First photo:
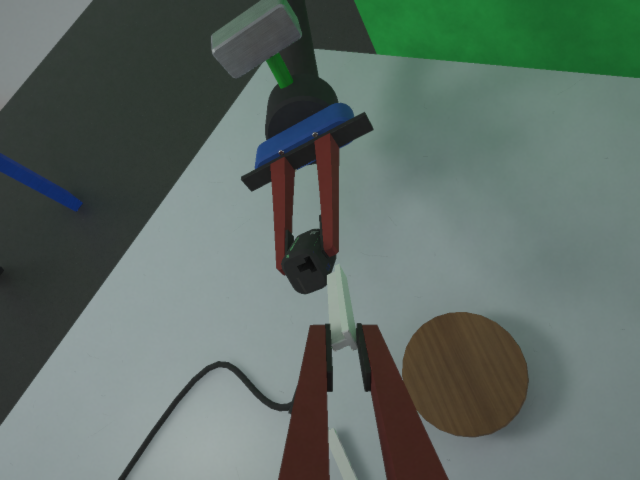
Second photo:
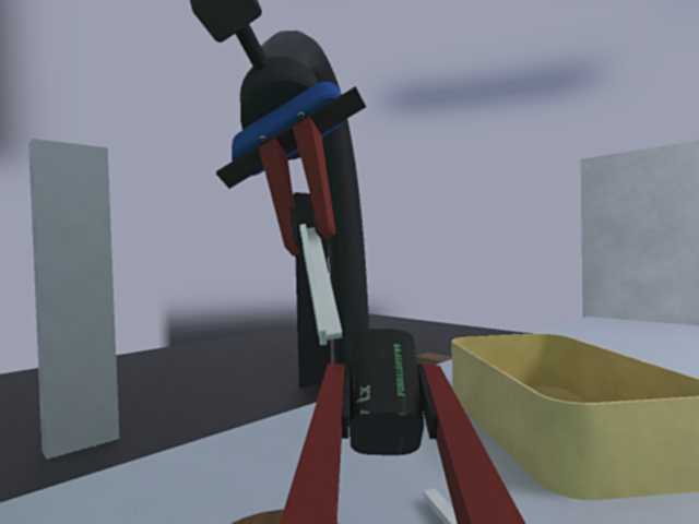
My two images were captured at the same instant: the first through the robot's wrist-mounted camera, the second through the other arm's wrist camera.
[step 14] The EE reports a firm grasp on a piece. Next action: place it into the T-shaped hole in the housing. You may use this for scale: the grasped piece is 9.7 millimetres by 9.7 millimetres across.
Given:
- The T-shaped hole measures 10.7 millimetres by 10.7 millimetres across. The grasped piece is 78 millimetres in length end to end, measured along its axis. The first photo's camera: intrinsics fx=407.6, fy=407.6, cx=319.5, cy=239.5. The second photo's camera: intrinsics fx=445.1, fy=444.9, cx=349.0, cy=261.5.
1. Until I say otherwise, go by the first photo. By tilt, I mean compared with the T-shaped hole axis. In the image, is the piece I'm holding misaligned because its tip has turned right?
No

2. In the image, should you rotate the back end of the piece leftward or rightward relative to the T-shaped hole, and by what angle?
Leftward, 8°

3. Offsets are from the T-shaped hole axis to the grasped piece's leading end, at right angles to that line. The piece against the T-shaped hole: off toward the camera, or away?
toward the camera

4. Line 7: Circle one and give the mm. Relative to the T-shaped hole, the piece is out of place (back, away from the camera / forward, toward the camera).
Forward, toward the camera, 8 mm

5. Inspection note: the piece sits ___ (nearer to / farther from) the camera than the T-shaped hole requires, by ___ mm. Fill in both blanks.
Nearer to, 8 mm

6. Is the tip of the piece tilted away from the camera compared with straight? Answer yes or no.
yes

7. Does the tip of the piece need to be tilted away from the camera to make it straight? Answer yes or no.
no

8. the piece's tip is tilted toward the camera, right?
no

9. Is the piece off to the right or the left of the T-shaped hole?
It's off to the right.

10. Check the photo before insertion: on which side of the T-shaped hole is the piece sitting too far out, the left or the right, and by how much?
The right, 18 mm
